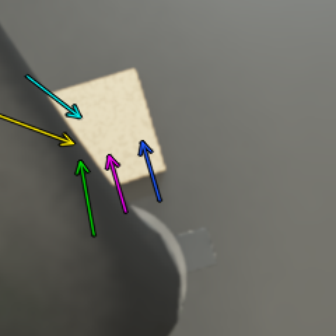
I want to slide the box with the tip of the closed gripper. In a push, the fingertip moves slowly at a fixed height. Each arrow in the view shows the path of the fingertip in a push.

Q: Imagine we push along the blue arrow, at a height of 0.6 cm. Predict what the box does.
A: It slides, and turns counterclockwise by about 15° (seen from above).
